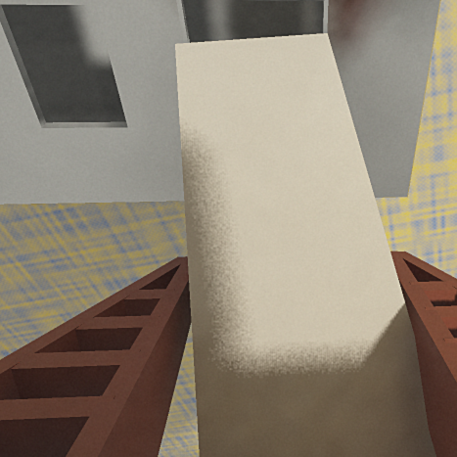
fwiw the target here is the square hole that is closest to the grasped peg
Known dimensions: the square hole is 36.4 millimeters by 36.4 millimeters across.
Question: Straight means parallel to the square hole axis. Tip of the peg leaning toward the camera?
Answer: Yes

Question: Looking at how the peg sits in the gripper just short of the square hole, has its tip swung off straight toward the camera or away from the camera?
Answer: Its tip has swung 18° toward the camera.

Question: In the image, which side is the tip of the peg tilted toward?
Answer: Left

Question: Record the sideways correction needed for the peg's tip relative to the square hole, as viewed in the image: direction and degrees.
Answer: Right, 11°

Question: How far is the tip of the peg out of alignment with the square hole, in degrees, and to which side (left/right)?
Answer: 11 degrees, left
